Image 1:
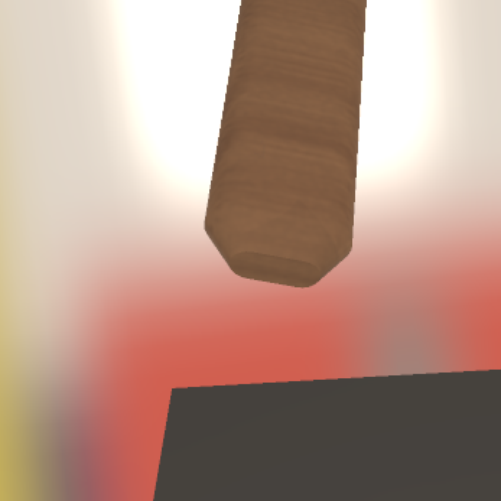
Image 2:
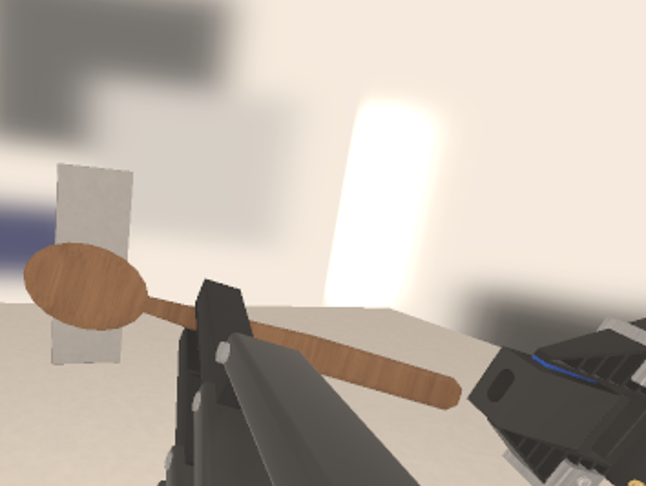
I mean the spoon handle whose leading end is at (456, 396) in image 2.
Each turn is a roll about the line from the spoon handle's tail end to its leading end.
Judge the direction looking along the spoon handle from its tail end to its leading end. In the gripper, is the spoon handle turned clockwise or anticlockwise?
Anticlockwise
